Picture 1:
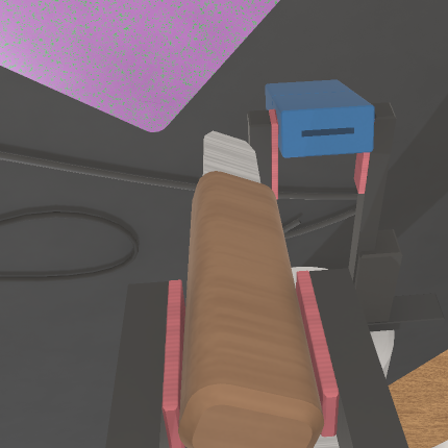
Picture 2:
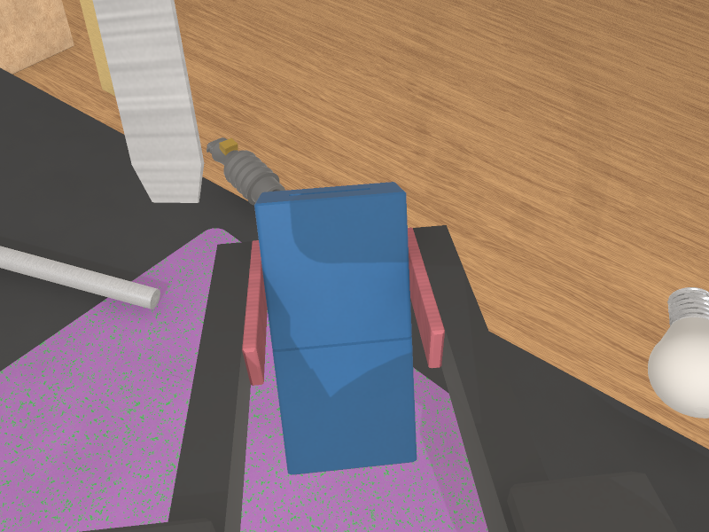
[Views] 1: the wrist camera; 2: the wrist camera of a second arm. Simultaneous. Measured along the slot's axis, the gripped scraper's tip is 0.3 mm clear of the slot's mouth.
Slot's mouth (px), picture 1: [328, 132]
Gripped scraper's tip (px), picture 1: [229, 136]
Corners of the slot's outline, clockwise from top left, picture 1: [301, 130], [354, 127], [354, 133], [301, 136]
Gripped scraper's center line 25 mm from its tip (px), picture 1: [231, 164]
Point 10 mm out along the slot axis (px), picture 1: [333, 138]
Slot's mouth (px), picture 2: [329, 191]
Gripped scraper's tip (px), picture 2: [175, 202]
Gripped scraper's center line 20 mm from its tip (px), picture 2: [154, 101]
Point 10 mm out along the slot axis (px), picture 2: [325, 143]
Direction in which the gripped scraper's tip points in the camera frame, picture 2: [0.07, 0.92, 0.39]
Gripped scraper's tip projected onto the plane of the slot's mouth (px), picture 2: [175, 203]
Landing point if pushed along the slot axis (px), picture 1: [229, 136]

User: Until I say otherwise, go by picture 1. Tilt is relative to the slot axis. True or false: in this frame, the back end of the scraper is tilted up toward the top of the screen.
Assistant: False

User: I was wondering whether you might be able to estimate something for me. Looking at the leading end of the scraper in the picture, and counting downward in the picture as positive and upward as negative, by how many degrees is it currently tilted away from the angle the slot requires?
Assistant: -6°

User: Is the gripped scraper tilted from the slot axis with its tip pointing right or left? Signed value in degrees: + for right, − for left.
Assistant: 0

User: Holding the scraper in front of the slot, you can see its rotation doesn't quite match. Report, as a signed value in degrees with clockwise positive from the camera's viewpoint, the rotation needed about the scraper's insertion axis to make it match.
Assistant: -21 degrees

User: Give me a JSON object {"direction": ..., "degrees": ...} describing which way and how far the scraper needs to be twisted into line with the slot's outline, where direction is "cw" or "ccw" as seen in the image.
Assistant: {"direction": "ccw", "degrees": 21}

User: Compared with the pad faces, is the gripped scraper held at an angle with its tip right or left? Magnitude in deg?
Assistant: 1° right

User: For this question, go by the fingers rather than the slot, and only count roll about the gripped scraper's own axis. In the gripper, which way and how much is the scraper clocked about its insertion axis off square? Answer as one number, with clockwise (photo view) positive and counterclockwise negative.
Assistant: 21°

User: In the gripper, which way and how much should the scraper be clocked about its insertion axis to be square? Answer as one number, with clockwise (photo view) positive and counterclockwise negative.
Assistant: -21°

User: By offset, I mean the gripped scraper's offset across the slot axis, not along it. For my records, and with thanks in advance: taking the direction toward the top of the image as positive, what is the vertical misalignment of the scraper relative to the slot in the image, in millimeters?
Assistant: -1 mm

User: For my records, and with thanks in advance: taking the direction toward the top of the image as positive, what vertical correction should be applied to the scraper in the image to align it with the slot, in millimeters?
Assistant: +1 mm

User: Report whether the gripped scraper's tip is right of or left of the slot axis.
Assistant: Left

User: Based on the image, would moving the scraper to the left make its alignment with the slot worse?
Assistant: Yes
